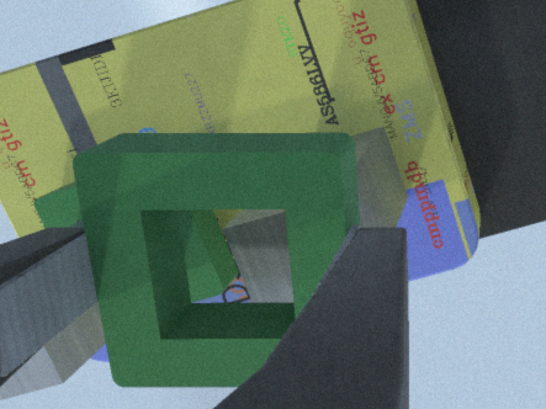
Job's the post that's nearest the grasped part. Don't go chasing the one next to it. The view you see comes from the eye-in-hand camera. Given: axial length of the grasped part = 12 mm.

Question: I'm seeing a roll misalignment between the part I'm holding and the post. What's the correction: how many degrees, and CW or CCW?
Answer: 16° CCW
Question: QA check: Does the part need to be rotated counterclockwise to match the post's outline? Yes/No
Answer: Yes
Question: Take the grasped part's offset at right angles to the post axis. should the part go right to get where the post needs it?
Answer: yes
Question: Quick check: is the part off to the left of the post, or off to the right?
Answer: It's off to the left.
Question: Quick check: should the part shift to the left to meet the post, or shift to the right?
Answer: It should shift to the right.
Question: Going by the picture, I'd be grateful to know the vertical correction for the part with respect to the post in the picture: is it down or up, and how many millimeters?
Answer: Down, 6.9 mm
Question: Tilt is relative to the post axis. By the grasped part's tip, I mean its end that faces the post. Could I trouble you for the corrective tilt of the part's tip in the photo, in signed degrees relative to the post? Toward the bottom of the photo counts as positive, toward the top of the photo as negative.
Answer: +2°
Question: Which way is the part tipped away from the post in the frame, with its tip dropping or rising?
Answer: rising
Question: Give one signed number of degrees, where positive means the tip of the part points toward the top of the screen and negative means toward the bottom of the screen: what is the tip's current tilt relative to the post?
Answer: 2
